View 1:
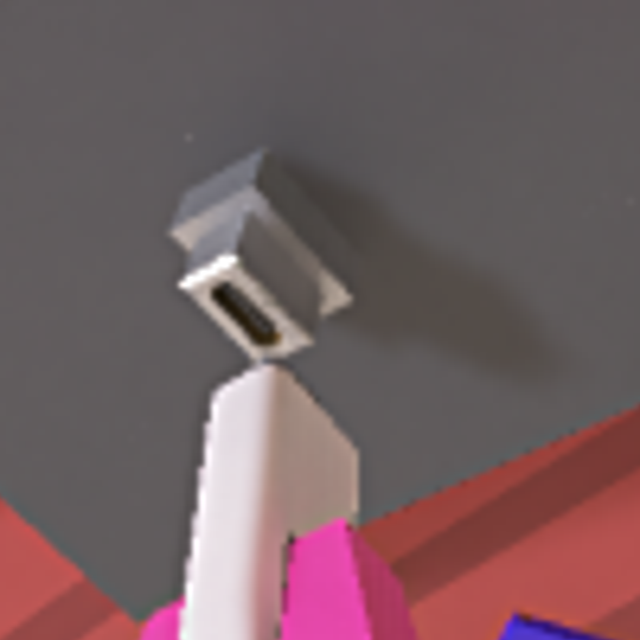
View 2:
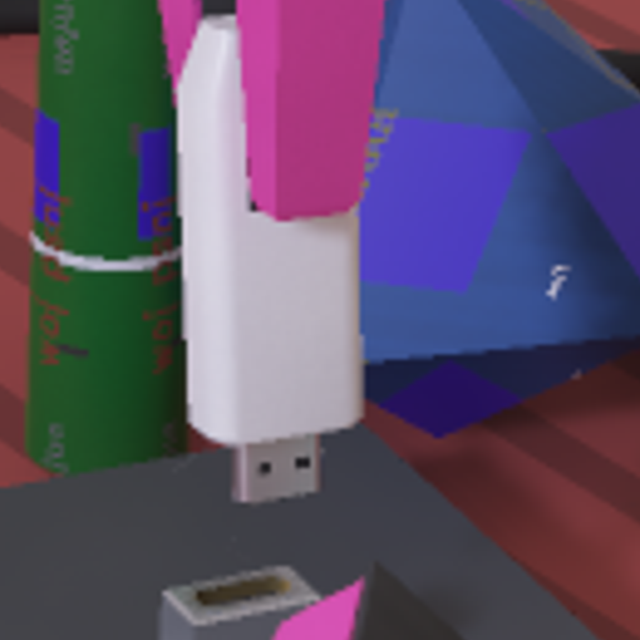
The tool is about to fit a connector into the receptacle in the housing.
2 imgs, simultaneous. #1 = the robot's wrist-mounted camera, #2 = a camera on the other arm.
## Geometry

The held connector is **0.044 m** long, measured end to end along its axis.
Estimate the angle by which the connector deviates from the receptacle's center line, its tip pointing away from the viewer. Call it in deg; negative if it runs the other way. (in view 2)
-8

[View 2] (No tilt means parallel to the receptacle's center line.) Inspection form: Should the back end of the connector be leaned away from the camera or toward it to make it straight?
The back end should be leaned 8° toward the camera.
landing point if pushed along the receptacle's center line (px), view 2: (275, 564)
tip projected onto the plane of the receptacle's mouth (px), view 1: (304, 335)
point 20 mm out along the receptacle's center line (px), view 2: (250, 395)
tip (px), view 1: (290, 383)
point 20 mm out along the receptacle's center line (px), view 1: (204, 454)
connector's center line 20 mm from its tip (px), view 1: (278, 519)

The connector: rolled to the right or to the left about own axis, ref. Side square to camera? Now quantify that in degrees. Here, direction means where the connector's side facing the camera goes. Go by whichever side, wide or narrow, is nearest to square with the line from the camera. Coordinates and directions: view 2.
23 degrees right
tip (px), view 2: (278, 495)
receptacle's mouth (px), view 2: (242, 591)
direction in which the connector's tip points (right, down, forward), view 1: [-0.02, -0.68, 0.73]
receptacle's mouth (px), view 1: (246, 315)
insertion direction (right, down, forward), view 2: [-0.15, 0.88, 0.45]

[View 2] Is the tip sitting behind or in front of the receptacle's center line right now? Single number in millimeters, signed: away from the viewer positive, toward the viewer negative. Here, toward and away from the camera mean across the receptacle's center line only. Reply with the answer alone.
5.2

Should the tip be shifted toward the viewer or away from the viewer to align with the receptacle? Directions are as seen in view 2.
toward
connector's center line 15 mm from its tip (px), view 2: (273, 339)
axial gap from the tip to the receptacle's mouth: 7.3 mm

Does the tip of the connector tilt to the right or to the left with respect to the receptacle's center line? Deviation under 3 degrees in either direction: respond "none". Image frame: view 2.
right

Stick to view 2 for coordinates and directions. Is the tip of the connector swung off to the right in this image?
Yes.

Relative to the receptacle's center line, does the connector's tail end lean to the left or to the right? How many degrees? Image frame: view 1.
6 degrees right

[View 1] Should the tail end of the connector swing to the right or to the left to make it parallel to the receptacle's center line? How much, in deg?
6 degrees left
